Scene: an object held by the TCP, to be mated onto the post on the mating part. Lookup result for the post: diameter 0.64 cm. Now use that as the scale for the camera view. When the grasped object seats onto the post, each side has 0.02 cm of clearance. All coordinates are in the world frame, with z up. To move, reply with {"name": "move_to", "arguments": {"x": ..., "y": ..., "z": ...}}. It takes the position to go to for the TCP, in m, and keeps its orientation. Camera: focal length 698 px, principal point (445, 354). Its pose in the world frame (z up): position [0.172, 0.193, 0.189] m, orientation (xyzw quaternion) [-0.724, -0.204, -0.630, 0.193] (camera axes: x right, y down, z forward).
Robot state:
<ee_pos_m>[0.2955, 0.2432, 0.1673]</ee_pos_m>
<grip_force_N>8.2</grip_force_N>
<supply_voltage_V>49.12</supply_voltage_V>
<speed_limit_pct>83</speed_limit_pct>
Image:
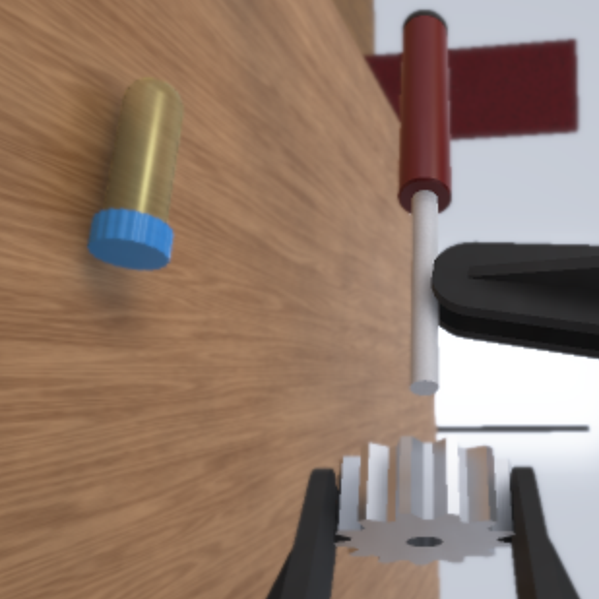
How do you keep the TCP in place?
{"name": "move_to", "arguments": {"x": 0.2955, "y": 0.2432, "z": 0.1673}}
